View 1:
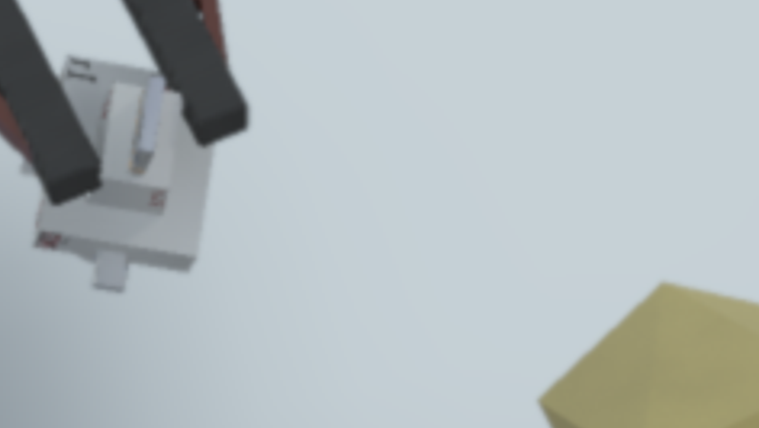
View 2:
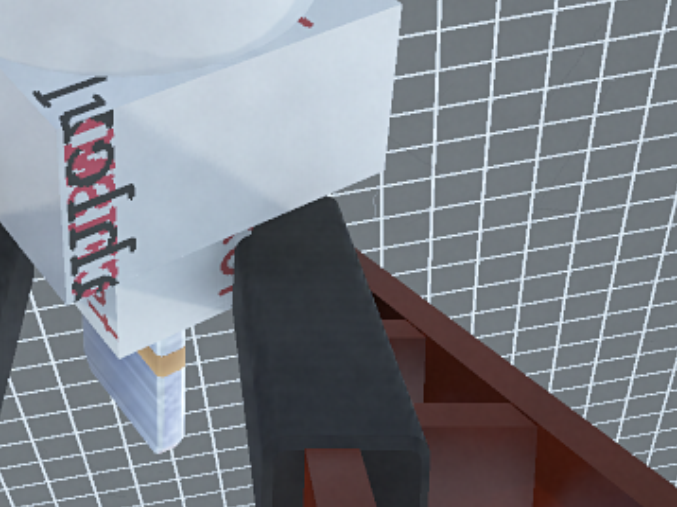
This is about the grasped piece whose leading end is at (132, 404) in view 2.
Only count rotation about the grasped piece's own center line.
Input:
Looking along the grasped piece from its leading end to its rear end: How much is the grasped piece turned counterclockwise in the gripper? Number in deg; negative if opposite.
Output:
-32
